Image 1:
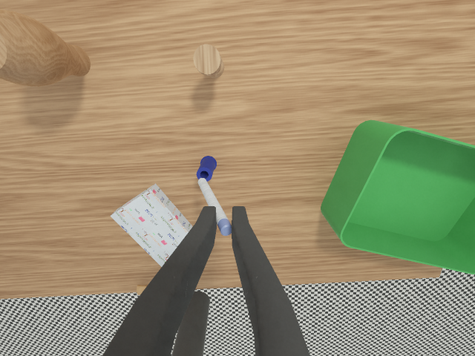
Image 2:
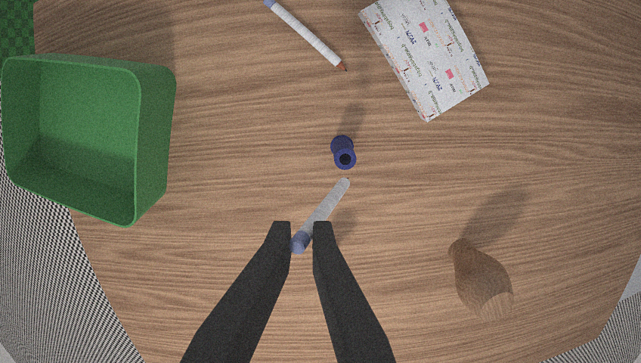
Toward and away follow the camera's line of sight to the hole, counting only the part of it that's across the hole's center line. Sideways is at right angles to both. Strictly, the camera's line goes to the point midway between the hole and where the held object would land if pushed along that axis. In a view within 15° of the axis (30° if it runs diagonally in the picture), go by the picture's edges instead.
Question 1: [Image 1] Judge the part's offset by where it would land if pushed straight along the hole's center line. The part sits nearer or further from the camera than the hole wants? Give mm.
Nearer, 6.3 mm.
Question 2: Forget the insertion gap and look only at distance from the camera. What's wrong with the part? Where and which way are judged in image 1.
Too close to the camera.
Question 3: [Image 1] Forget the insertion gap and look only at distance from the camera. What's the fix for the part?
Move it away from the camera.
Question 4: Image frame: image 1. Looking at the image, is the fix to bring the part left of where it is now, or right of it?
The fix is to bring it right.
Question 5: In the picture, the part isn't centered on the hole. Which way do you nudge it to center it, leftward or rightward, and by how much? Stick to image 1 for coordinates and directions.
Rightward, 2.9 mm
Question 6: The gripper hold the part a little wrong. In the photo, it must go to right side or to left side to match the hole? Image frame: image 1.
Right side
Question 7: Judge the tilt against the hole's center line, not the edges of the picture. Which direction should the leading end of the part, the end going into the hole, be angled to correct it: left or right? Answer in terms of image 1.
right
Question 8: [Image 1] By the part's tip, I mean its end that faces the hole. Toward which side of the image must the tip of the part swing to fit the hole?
Right
